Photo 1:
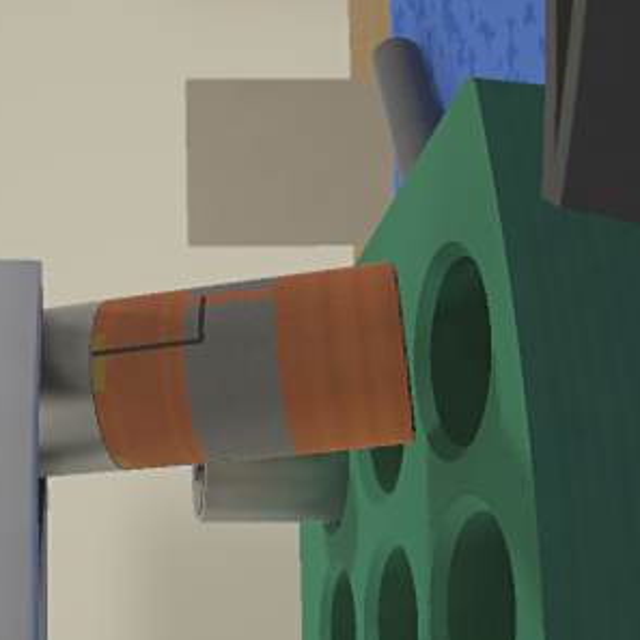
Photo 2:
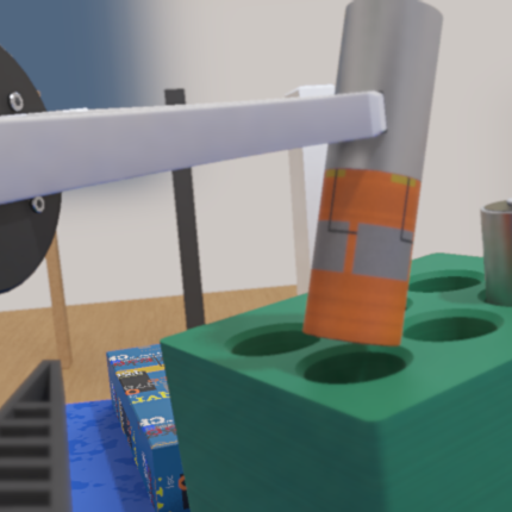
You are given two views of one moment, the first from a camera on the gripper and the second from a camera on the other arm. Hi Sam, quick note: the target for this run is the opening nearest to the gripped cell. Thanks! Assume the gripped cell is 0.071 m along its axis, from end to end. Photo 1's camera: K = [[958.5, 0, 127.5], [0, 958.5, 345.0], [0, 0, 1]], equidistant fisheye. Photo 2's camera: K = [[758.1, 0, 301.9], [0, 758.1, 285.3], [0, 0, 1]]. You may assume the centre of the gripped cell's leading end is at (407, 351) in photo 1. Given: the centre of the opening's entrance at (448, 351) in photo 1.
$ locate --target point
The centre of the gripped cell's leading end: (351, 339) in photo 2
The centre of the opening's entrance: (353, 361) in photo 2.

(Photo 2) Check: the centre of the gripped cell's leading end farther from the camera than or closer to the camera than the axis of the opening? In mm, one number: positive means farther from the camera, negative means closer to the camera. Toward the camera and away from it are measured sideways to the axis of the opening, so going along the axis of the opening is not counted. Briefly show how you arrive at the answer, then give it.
Photo 2: tip at (351, 339), opening at (353, 361)
Photo 1: tip at (407, 351), opening at (448, 351)
Let g be the gap along the axis, d the offset away from photo 2's camera, and s the offset to the right in photo 2
s ≈ 0.1 mm
In photo 2 it looks 4.9 mm out along the axis: 0.94 g + 0.34 d = 4.9
In photo 1 it looks 0.0 mm across the axis (down is positive): 0.94 d - 0.33 s = 0.0
Solving: g = 5.2 mm, d = 0.0 mm
So: 0.0

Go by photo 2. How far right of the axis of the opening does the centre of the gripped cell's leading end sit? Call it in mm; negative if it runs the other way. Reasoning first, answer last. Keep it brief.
Tip at (351, 339), opening at (353, 361)
Gap along the axis ≈ 5.2 mm
Pushed straight in, it lands at (354, 361)
Its miss has a component of 0.3 px right
Scale that way ≈ 4.65 px/mm
Offset = 0.3 / 4.65 = 0.1 mm
So: 0.1

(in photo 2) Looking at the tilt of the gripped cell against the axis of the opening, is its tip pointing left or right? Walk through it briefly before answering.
Tip at (351, 339)
50 mm back along its center line: (381, 106)
If it were straight, that would be at (322, 100)
The difference has a component of 60.5 px right
At about 4.88 px/mm, that's 60.5 / 4.88 = 12.4 mm
Its rear end leans asin(12.4 / 50) = 14° that way, so its tip points left
So: left

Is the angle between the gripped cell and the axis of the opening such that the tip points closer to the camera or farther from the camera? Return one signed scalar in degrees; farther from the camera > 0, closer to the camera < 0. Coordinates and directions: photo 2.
-14
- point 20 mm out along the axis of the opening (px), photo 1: (281, 349)
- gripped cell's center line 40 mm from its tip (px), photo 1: (79, 389)
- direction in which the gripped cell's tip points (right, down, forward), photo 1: [0.95, -0.12, -0.28]
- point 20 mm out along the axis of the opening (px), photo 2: (342, 272)
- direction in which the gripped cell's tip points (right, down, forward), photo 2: [-0.13, 0.99, 0.01]
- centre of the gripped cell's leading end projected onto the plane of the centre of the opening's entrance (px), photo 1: (448, 351)

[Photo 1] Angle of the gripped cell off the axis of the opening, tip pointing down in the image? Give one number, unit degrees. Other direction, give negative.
-8

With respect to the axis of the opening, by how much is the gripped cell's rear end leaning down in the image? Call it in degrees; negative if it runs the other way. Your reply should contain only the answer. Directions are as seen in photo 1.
8
